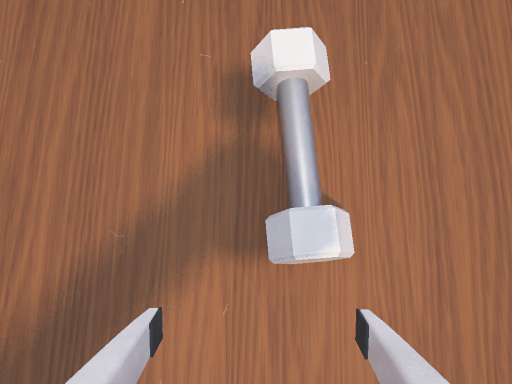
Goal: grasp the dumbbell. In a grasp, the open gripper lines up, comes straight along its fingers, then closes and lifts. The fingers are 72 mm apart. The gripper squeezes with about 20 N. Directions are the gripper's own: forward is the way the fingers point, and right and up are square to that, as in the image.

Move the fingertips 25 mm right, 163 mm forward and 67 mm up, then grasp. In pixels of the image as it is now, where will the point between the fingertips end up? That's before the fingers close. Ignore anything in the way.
(292, 144)

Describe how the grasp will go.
It's held firmly, and lifts cleanly.

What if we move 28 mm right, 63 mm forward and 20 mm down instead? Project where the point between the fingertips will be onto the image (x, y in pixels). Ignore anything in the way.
(312, 308)

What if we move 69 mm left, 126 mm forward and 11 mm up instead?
(158, 226)
